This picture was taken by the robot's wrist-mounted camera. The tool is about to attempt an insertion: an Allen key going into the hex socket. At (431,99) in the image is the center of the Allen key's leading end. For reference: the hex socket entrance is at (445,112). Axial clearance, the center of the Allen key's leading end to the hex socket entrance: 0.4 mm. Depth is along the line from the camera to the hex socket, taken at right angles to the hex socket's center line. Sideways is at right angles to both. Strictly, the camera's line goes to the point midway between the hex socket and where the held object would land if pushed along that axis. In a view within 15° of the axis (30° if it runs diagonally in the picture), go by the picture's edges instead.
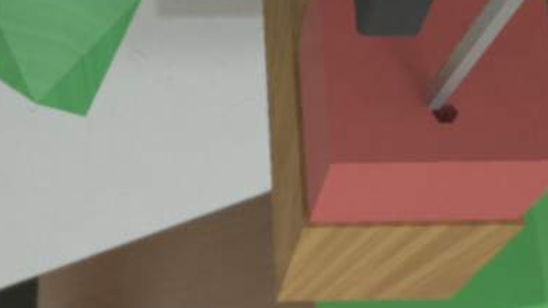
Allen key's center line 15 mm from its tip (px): (468,49)
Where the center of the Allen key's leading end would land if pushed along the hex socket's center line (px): (431,101)
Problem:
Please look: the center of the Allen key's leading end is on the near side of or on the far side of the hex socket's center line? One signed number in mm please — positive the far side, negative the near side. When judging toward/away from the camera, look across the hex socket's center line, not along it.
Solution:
1
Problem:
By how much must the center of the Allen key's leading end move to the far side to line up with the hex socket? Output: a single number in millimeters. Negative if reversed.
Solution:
-1
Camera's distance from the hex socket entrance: 16.0 cm
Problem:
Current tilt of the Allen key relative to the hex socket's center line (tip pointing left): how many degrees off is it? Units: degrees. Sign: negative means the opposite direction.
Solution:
5.9
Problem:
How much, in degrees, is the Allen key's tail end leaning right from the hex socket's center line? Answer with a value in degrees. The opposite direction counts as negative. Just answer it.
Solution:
5.9
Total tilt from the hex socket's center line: 6.6 deg
